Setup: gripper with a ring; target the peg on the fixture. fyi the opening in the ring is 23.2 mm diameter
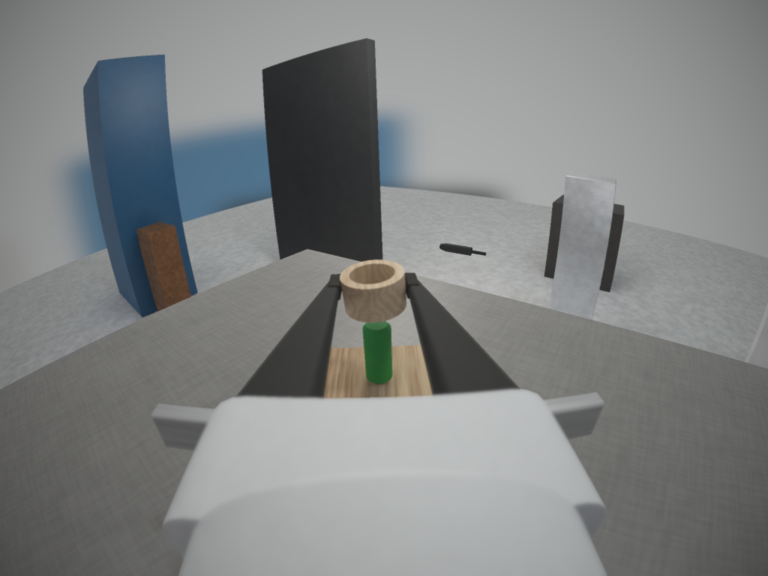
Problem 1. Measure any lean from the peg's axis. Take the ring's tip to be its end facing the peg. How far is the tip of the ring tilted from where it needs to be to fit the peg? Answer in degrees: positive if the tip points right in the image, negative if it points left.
+3°
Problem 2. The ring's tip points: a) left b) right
b
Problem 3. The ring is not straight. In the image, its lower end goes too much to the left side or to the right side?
right
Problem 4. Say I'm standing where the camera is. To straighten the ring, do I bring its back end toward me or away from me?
Away
